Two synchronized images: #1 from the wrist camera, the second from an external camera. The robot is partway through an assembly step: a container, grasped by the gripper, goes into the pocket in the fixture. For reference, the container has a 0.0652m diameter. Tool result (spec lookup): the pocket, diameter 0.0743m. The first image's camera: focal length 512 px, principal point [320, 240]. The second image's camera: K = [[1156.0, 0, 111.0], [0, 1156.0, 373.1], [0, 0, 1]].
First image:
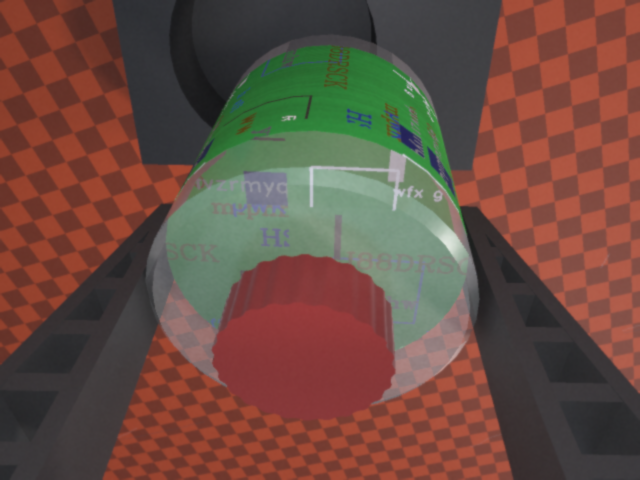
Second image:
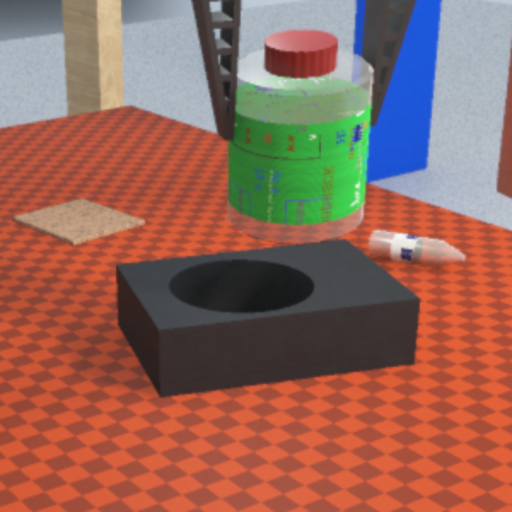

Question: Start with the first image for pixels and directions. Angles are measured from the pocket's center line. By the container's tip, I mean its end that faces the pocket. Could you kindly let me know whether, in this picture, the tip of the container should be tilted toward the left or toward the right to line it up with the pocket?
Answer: The tip should be tilted toward the left.
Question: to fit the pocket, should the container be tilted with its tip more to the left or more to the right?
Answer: left
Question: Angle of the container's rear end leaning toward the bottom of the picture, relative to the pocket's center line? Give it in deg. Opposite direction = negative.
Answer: +6.7
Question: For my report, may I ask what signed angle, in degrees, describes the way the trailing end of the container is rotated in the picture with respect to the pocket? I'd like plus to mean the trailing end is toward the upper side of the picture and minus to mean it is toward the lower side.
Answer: -6.7°
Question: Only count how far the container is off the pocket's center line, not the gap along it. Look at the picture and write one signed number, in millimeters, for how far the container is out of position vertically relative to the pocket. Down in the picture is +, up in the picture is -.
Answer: +17.4 mm
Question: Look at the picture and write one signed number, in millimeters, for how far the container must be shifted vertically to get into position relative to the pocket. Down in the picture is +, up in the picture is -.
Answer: -17.4 mm
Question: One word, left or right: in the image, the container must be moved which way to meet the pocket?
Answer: left
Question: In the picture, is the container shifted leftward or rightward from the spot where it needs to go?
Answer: It's shifted rightward.
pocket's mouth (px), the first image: [273, 55]
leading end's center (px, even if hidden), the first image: [330, 141]
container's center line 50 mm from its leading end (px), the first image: [318, 241]
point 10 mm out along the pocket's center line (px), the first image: [270, 61]
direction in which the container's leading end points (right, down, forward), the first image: [0.07, -0.62, 0.78]
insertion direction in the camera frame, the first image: [0.02, -0.52, 0.85]
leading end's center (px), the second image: [294, 216]
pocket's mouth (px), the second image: [241, 284]
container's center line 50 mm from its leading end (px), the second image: [298, 118]
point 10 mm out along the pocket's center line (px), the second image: [241, 266]
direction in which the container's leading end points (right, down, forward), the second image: [0.05, 0.84, 0.54]
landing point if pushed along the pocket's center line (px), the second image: [291, 292]
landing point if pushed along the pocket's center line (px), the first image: [330, 103]
